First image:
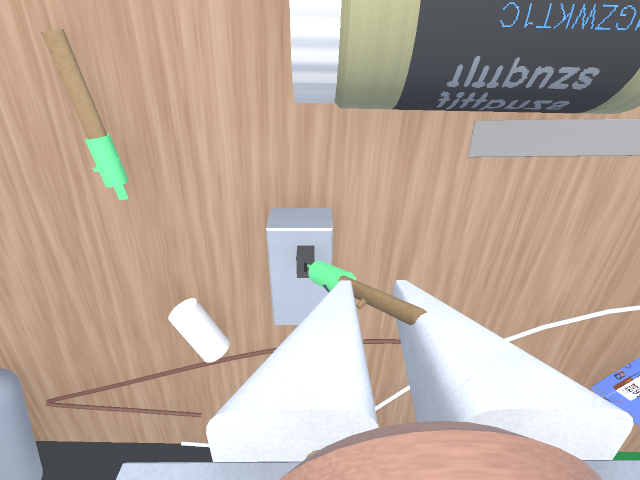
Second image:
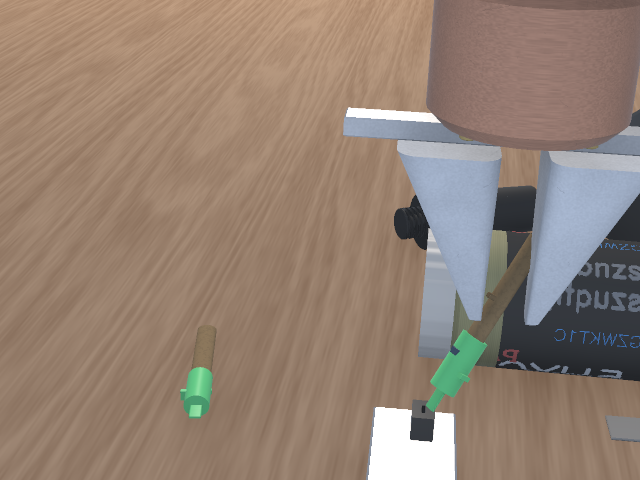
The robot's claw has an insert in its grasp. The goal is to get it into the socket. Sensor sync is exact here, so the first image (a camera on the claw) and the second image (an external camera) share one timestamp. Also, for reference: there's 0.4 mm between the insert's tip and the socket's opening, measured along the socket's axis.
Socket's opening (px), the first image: [305, 267]
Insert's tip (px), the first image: [310, 268]
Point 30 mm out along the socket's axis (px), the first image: [302, 317]
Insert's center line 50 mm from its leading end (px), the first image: [387, 304]
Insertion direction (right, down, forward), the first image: [-0.01, -0.50, 0.86]
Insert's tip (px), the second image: [429, 408]
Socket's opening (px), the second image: [423, 409]
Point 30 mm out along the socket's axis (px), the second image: [430, 326]
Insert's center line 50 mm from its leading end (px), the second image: [514, 276]
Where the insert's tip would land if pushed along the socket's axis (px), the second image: [429, 410]
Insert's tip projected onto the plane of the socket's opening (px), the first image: [310, 267]
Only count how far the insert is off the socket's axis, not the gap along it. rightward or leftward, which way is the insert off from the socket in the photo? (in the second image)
rightward
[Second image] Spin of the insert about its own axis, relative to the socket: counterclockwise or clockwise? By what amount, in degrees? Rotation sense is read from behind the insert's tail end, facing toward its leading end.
Counterclockwise, 31°
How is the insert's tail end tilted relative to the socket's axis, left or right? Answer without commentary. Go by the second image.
Right
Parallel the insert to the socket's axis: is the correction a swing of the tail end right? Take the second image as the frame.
No
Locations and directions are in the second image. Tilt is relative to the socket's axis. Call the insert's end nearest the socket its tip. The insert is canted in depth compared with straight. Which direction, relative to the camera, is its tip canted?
Toward the camera
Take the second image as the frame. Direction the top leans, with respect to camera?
Away from the camera.
